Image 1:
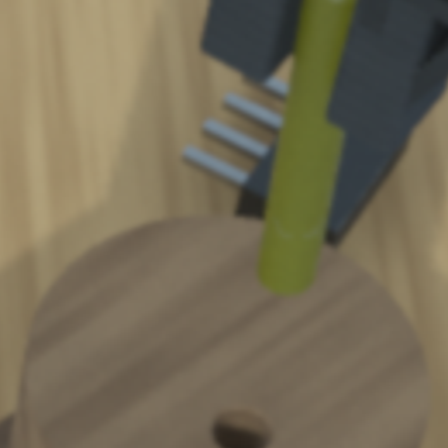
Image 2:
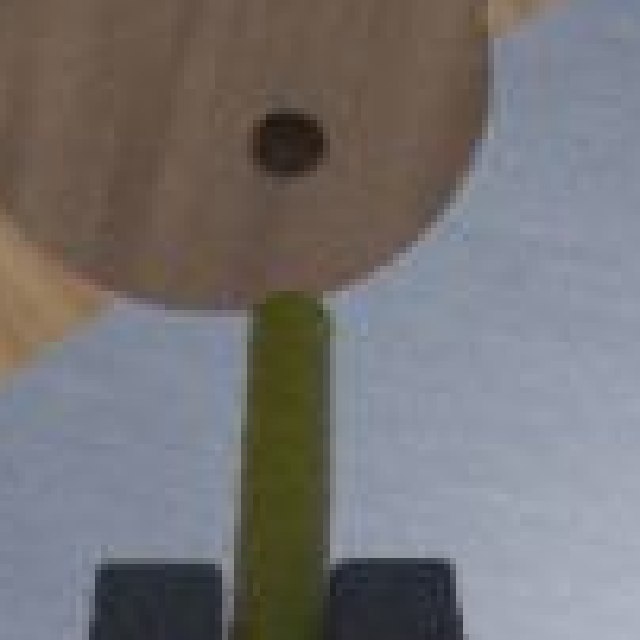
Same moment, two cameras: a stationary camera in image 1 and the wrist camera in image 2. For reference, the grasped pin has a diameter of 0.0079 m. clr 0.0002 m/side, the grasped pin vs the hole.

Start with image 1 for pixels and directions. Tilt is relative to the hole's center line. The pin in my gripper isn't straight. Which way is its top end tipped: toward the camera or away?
Toward the camera.
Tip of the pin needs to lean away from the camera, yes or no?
No
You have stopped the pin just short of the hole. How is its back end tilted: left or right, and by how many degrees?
Left, 3°
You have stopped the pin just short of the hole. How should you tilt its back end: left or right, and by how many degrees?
Right, 3°
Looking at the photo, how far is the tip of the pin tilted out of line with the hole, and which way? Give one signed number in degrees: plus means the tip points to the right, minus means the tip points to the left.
3°
